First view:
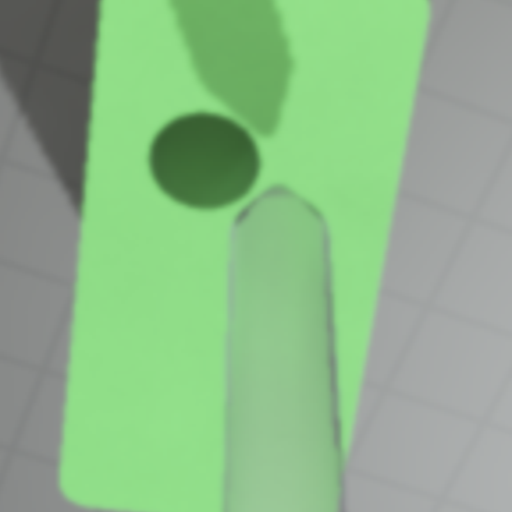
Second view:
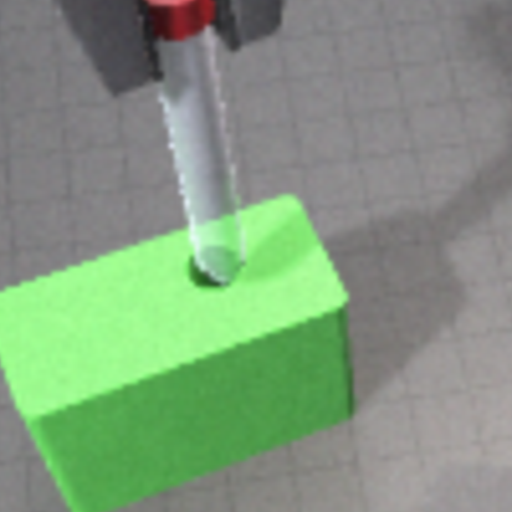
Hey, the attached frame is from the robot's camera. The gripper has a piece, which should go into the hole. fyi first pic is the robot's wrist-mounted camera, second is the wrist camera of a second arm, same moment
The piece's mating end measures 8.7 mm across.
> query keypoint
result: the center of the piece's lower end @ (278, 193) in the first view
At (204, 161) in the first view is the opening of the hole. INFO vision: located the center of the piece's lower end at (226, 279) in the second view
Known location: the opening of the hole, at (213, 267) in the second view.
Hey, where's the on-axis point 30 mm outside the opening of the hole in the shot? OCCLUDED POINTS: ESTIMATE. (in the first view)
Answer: (177, 346)
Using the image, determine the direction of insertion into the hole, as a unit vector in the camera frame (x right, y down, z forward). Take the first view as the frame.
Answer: [0.02, -0.54, 0.84]
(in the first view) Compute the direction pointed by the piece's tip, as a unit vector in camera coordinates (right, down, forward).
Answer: [-0.03, -0.54, 0.84]
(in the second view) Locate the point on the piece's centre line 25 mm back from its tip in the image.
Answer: (210, 198)
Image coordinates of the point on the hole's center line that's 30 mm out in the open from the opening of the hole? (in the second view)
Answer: (190, 164)
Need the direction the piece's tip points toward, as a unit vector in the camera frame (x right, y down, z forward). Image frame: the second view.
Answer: [-0.08, 0.43, 0.90]
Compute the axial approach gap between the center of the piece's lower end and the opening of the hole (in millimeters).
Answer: 4.9
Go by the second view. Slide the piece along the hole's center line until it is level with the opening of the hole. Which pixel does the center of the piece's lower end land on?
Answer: (229, 294)
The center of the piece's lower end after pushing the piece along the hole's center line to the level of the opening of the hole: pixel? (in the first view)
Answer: (280, 166)
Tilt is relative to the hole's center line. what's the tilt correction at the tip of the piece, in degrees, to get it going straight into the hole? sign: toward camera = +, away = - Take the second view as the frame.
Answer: +3°
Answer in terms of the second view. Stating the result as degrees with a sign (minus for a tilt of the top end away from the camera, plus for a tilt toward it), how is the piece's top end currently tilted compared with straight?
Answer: +3°
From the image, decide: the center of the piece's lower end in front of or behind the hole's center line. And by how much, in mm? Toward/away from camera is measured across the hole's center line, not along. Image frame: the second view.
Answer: 6.7 mm in front
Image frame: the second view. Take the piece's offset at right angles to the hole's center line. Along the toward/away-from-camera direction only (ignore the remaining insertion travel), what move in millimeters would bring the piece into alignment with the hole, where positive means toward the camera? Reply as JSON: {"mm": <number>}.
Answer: {"mm": -6.7}
